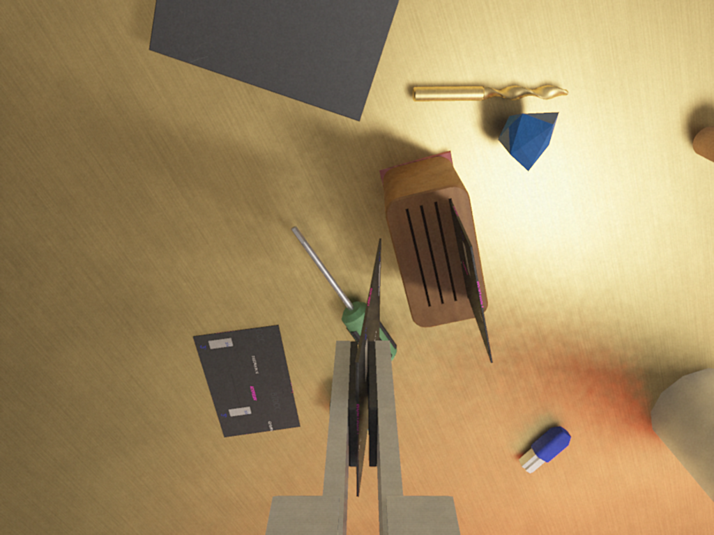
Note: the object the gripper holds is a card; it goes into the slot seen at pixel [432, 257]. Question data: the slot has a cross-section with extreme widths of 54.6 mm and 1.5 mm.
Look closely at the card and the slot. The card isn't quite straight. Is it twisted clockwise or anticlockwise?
clockwise
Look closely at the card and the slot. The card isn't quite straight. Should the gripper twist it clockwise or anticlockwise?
anticlockwise
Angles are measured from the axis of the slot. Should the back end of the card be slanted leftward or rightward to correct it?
It should be slanted rightward.
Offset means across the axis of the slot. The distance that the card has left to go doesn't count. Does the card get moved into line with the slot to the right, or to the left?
right
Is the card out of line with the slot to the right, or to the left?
left
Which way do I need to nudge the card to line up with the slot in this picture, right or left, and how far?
Right, 26.8 mm
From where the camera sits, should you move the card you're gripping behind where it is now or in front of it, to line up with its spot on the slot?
In front
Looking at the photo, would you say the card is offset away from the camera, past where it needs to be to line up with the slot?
Yes
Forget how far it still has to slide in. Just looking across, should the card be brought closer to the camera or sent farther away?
closer
